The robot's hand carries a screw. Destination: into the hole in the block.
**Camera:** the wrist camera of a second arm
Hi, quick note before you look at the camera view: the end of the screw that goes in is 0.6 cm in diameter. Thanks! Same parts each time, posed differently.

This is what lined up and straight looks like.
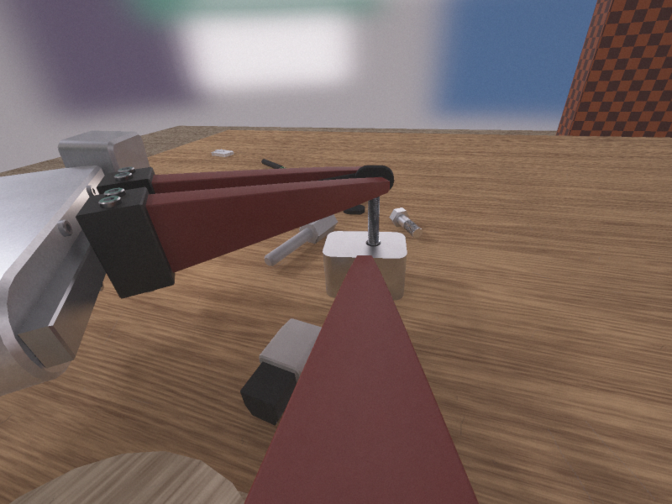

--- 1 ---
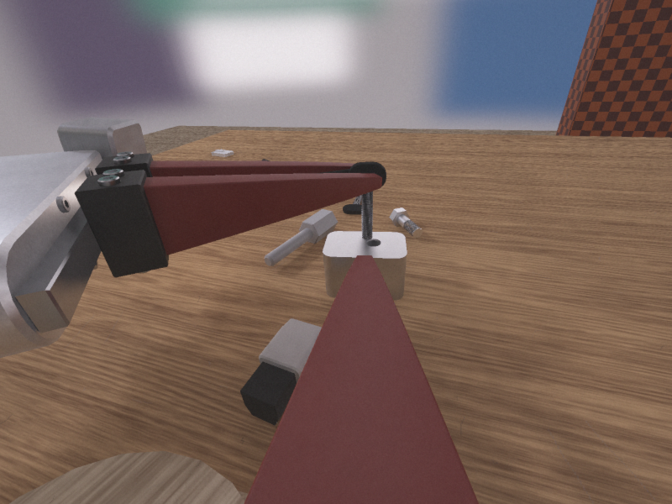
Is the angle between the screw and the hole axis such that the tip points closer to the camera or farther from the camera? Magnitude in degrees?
0°
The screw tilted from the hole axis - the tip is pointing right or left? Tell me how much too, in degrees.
0°
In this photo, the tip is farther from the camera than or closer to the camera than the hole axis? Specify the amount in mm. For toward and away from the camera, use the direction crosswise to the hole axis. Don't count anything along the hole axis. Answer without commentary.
5 mm farther
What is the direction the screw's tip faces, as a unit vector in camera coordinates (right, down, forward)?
[0.04, 0.85, 0.52]

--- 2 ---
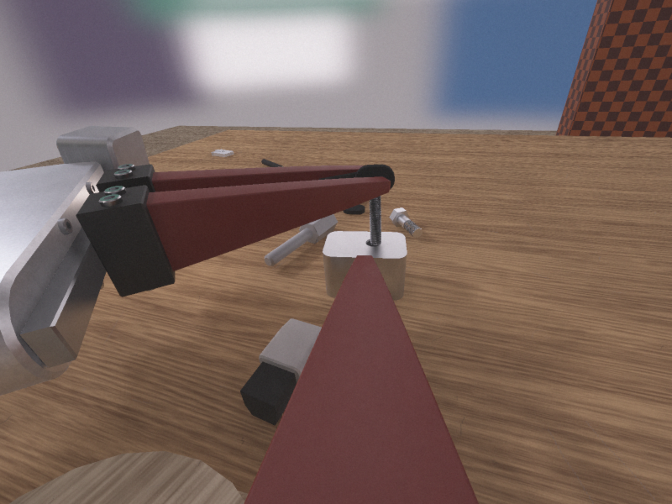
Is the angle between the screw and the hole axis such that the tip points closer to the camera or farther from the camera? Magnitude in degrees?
2° closer
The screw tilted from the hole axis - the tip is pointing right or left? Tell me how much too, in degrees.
2° right
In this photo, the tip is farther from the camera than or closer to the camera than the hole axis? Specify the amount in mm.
1 mm closer
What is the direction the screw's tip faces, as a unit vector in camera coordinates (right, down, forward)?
[0.07, 0.86, 0.50]

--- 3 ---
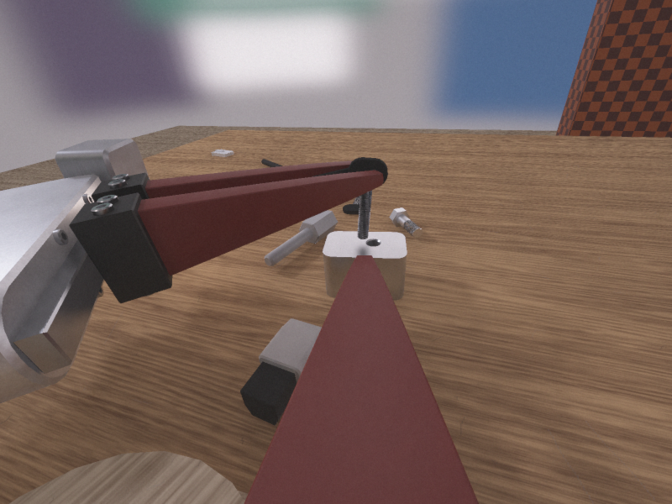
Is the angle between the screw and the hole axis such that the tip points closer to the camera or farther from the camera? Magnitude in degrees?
1° closer
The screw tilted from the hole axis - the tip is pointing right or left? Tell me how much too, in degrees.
4° left
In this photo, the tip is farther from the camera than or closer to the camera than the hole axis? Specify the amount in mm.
1 mm closer
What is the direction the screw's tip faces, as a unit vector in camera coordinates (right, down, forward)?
[-0.04, 0.86, 0.51]

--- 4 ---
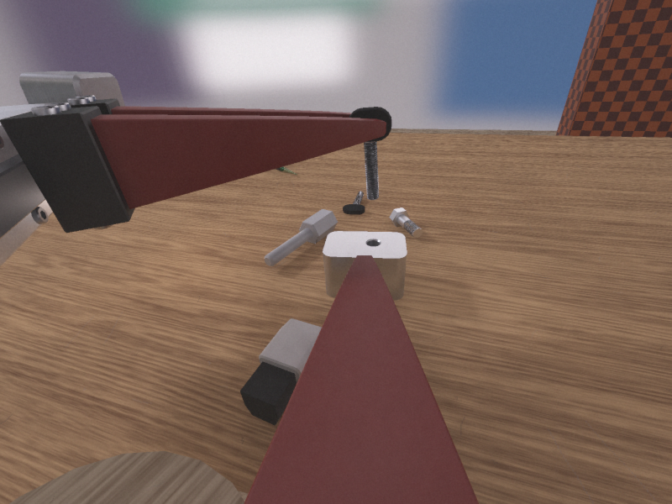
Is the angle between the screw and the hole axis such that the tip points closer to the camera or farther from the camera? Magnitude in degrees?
7° farther
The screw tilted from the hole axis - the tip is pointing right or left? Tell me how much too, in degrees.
3° right
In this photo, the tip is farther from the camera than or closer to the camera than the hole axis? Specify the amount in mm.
0 mm
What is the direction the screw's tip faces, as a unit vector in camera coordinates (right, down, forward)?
[0.11, 0.78, 0.61]

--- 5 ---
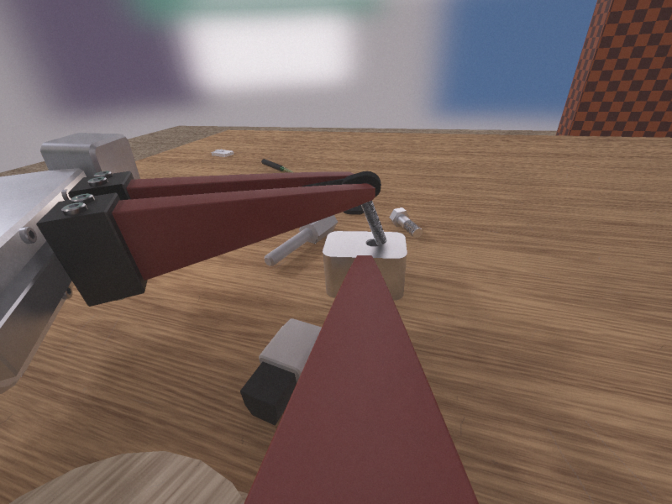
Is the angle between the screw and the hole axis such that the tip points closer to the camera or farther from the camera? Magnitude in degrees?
11° farther
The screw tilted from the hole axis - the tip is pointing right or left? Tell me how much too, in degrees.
17° right
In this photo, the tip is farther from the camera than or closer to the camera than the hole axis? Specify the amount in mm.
1 mm closer
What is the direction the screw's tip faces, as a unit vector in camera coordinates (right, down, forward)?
[0.36, 0.71, 0.61]

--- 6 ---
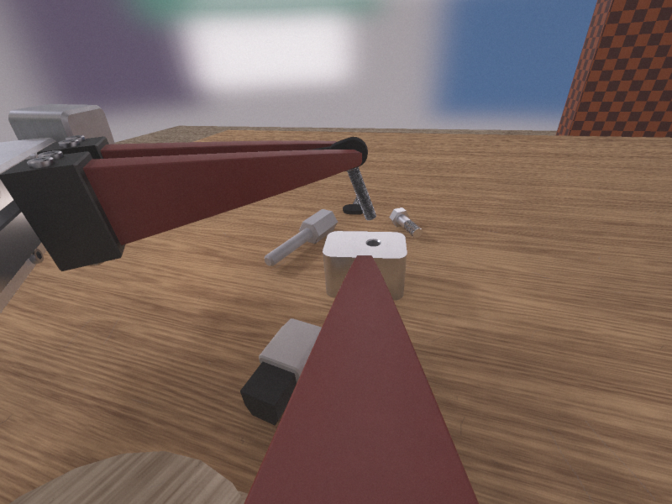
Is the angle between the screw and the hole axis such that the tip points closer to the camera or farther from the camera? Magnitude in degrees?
5° farther
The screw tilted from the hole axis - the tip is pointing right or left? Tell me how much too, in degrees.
18° right
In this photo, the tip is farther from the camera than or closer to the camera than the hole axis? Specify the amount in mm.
0 mm
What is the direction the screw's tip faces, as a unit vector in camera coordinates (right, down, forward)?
[0.36, 0.76, 0.54]

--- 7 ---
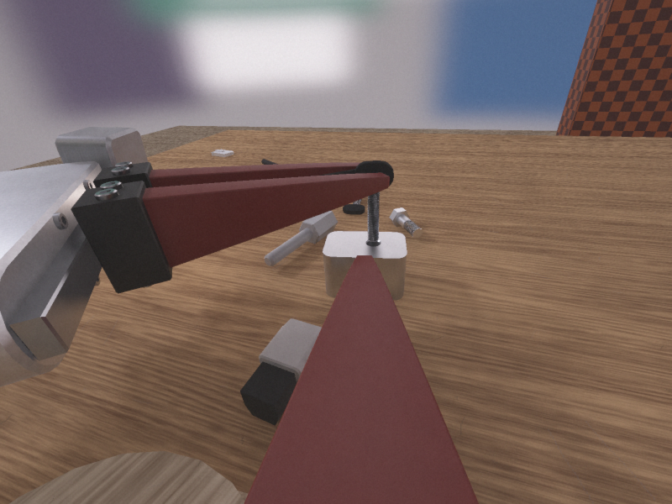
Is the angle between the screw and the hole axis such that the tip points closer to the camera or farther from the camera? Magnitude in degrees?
0°
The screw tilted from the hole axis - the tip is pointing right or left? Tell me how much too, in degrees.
0°
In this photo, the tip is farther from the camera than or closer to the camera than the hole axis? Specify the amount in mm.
0 mm
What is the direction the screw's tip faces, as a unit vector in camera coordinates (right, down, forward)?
[0.05, 0.85, 0.52]
